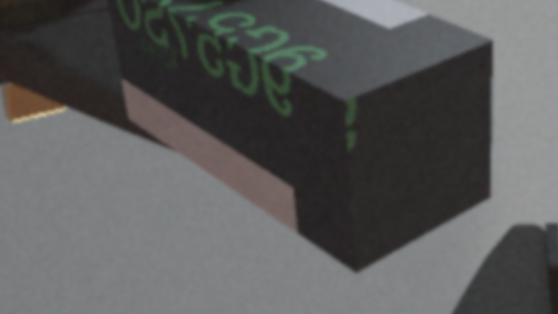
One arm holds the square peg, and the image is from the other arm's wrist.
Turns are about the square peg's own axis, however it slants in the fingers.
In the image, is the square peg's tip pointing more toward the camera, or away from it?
Toward

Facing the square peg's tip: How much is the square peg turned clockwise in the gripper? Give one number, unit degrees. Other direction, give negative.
-6
